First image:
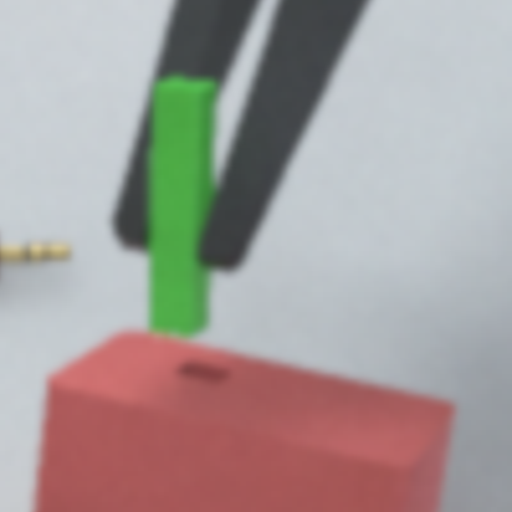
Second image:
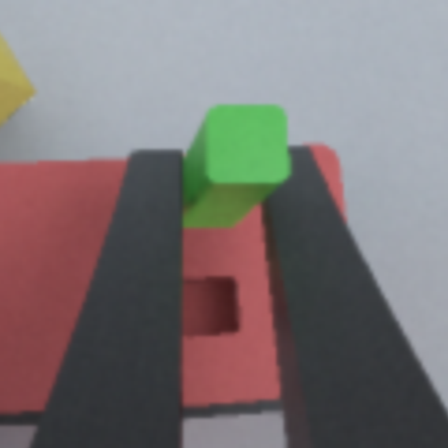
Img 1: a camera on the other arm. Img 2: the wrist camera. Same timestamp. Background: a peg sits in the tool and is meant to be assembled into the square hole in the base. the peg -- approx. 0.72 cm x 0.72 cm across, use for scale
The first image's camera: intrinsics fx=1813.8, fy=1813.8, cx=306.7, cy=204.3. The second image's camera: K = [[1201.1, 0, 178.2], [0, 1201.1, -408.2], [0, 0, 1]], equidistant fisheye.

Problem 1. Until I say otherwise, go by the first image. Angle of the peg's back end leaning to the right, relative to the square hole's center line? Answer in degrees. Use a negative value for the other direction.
-5
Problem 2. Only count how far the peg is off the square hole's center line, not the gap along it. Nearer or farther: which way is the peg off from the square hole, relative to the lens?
Nearer
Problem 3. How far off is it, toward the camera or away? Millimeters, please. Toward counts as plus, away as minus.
+11.7 mm
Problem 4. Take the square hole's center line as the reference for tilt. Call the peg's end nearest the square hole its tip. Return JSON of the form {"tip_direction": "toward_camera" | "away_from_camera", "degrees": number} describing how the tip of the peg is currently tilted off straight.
{"tip_direction": "toward_camera", "degrees": 2}
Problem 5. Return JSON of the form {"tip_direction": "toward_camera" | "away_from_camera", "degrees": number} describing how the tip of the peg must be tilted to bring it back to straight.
{"tip_direction": "away_from_camera", "degrees": 2}
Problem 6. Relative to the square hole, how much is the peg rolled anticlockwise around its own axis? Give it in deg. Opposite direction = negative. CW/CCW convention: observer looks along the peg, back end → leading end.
-3
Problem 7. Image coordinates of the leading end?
(178, 329)
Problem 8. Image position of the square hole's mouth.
(203, 371)
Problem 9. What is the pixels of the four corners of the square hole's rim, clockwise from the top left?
(171, 372), (189, 359), (235, 370), (218, 383)
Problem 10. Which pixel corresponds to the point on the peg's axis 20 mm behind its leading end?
(183, 191)
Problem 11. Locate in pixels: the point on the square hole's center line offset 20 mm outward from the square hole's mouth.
(220, 243)
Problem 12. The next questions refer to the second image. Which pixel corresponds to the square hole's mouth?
(208, 306)
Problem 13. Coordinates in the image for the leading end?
(206, 198)
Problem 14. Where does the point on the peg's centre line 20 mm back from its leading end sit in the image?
(227, 170)
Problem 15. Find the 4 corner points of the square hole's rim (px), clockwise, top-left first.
(175, 279), (237, 274), (242, 333), (179, 337)
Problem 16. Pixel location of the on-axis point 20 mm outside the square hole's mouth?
(210, 298)
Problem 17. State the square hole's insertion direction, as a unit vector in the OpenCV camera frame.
[0.01, 0.60, 0.80]
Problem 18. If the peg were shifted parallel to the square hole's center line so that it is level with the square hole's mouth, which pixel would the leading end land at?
(205, 208)
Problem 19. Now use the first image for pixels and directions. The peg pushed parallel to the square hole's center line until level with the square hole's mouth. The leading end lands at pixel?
(170, 393)
